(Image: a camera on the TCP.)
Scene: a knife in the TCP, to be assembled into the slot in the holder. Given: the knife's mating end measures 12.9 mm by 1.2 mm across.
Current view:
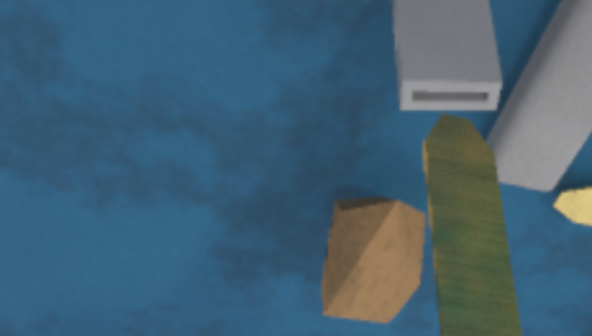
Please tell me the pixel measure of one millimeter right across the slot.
5.6
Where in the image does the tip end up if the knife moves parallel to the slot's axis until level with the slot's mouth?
x=451, y=89
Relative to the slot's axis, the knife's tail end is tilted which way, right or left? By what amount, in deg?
0 degrees
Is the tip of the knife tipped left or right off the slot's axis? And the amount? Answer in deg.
0 degrees
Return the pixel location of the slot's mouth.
x=450, y=97
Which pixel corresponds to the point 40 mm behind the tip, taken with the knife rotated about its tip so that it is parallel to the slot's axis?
x=477, y=299
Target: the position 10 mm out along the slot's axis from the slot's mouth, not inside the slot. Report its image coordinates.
x=455, y=136
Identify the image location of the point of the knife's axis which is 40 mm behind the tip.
x=477, y=299
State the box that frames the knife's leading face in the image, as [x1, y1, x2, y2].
[441, 112, 468, 121]
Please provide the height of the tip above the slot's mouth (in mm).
7.1 mm
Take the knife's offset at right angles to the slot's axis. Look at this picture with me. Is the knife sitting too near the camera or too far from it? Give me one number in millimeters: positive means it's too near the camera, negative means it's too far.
+1.6 mm
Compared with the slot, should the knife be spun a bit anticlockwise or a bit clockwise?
anticlockwise
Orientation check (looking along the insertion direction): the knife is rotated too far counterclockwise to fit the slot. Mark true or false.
False
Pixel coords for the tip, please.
x=454, y=117
